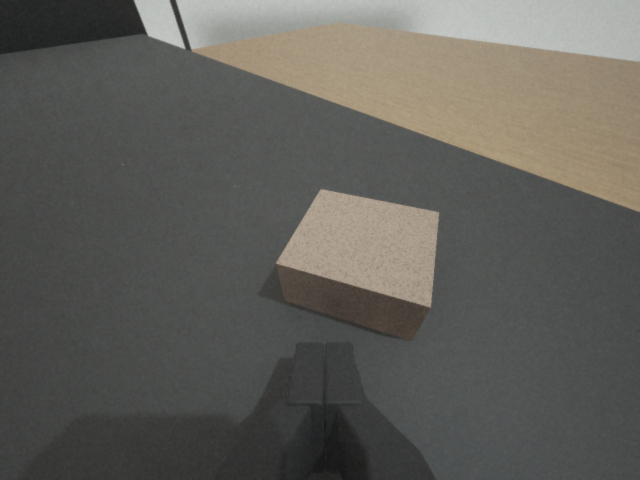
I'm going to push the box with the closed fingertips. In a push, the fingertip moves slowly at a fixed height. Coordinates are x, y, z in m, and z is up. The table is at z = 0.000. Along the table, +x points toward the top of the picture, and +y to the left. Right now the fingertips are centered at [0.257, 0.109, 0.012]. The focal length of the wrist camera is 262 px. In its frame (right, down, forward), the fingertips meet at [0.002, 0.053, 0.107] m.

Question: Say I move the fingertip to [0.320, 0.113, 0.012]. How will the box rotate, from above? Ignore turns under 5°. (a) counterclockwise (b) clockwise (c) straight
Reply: b

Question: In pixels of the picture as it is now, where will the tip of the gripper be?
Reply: [316, 252]

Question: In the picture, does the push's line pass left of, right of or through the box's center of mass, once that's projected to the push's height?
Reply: Left of it
